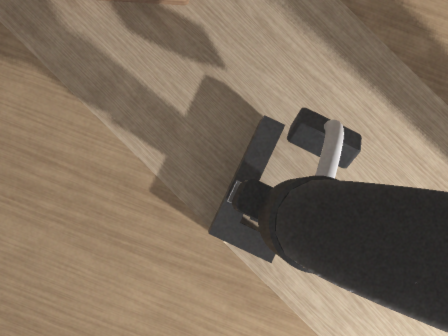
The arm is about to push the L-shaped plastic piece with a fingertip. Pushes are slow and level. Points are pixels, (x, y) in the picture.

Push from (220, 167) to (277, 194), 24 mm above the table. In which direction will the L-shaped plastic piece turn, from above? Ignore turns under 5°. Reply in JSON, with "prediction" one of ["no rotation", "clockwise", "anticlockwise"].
{"prediction": "clockwise"}
